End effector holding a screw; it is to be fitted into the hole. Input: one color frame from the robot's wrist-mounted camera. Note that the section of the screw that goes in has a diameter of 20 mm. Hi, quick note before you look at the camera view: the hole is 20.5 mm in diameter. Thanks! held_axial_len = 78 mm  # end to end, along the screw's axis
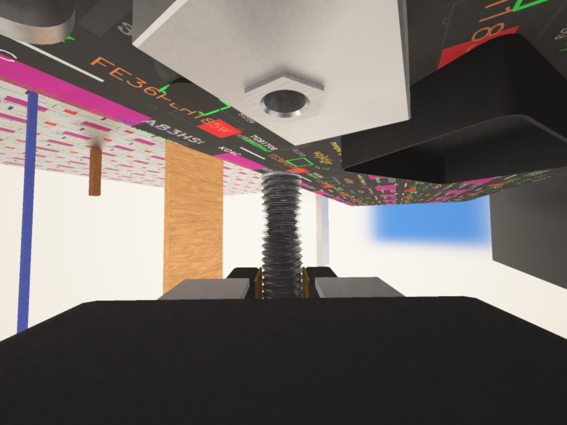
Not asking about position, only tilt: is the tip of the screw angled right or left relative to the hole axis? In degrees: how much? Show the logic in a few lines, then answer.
Tip at (281,175)
50 mm back along its center line: (282,281)
If it were straight, that would be at (282,281)
The difference has a component of 0.0 px right
At about 2.15 px/mm, that's 0.0 / 2.15 = 0.0 mm
Its rear end leans asin(0.0 / 50) = 0° that way
Answer: 0°
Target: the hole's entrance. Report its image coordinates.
(285,105)
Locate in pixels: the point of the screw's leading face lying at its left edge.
(262,175)
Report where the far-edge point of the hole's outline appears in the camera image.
(284,116)
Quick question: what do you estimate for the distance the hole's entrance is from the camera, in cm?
11.4 cm
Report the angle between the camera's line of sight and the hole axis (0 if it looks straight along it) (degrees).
60°
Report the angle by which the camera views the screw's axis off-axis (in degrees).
77°
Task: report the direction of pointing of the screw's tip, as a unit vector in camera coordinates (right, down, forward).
[-0.01, -1.00, 0.04]
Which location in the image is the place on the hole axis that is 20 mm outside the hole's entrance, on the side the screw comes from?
(285,146)
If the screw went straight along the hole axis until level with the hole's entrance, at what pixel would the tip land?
(280,106)
